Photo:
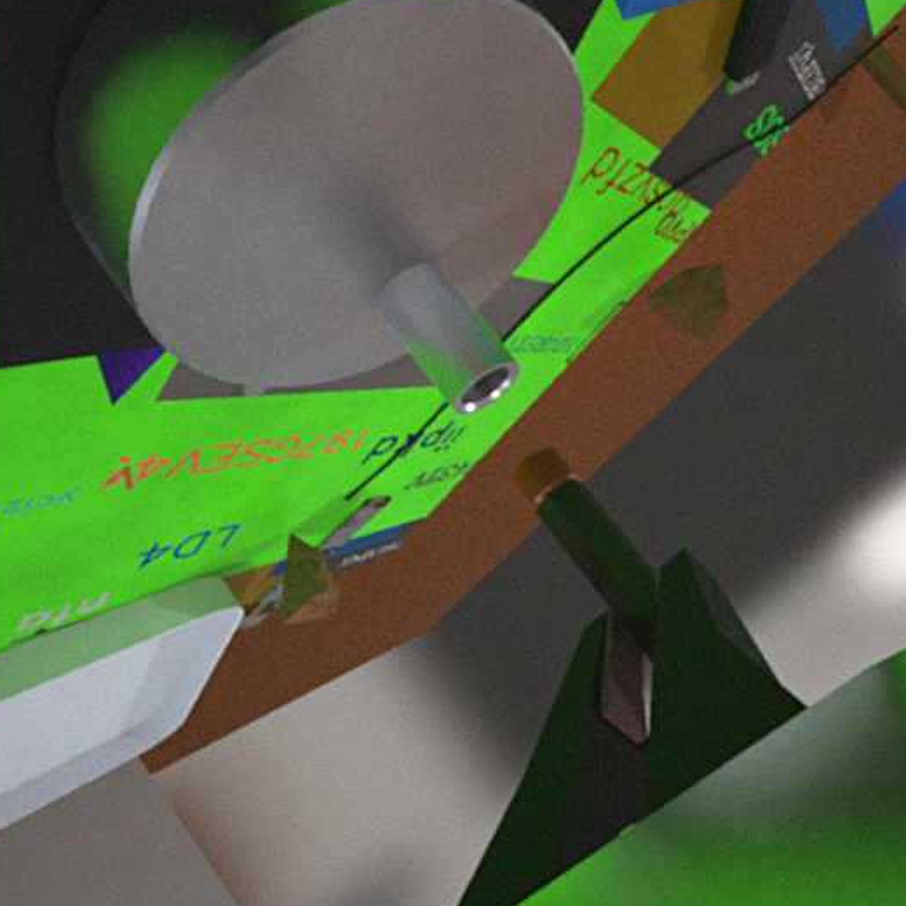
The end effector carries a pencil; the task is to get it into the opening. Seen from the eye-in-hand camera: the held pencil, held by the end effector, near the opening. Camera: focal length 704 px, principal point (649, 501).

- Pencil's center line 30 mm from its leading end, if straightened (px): (628, 586)
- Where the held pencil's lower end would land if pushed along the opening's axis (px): (471, 385)
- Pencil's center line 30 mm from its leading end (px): (627, 582)
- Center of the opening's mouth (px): (487, 388)
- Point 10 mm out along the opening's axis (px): (516, 426)
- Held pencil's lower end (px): (533, 464)
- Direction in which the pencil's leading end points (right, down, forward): [-0.62, -0.73, 0.29]
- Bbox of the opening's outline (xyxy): [463, 369, 511, 407]
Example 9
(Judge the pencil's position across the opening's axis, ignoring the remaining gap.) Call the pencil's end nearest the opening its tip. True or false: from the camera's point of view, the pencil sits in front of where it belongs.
True
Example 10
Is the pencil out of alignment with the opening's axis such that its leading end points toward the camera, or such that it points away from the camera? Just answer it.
Away
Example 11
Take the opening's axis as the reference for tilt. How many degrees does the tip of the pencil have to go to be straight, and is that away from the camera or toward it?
11°, toward the camera
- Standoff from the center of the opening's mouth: 20.2 mm
